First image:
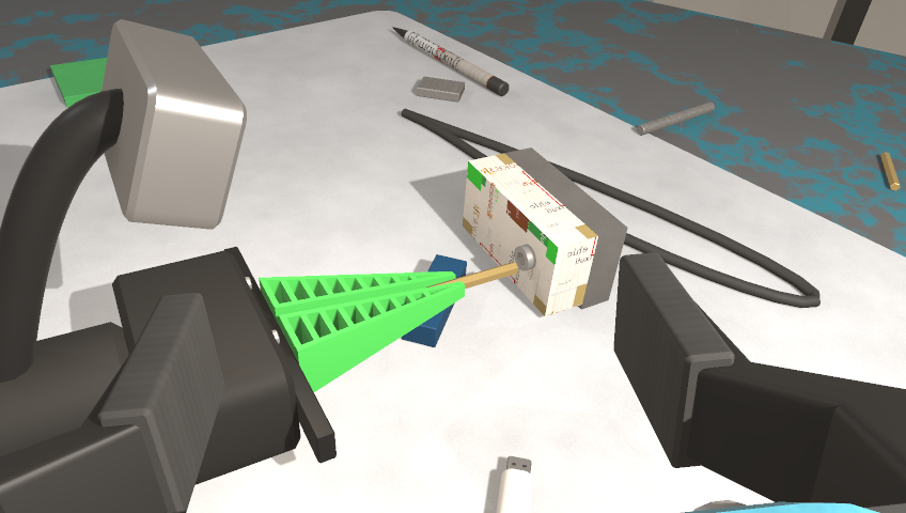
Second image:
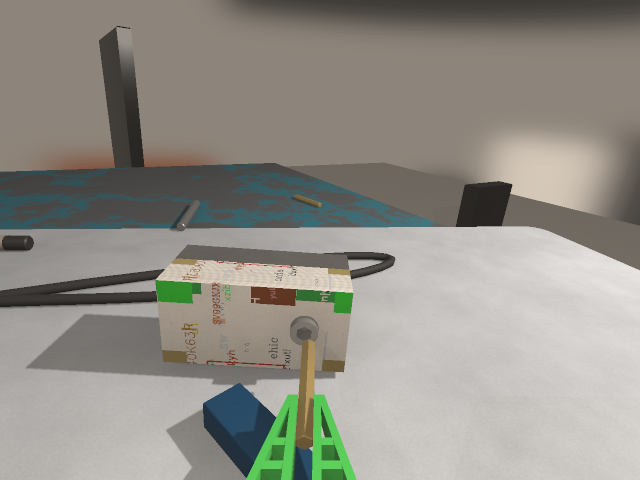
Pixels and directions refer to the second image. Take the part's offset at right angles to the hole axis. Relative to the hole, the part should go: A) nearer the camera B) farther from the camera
A
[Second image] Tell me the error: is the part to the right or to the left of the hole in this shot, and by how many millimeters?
To the right, 2 millimeters
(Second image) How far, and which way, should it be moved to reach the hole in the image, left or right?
2 mm left
